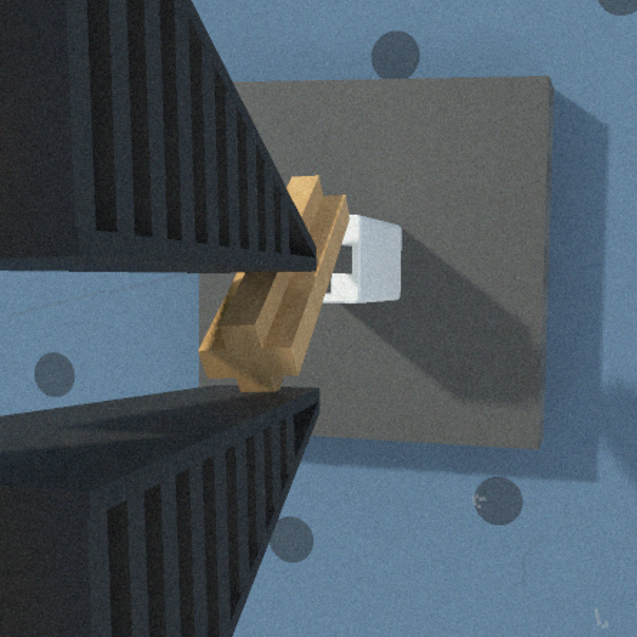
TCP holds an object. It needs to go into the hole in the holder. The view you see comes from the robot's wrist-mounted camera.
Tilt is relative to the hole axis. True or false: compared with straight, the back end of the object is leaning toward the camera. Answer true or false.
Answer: true

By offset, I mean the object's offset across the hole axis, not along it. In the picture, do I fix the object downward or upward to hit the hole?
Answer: Fix it downward in the picture.

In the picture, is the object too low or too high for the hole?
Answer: It's too high in the picture.

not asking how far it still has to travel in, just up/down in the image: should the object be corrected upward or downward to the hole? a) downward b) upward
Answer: a

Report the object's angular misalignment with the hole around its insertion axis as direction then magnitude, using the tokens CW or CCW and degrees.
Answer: CCW 2

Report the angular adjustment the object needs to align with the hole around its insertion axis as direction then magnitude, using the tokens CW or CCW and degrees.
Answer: CW 2

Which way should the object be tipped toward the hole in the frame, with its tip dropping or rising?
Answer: dropping
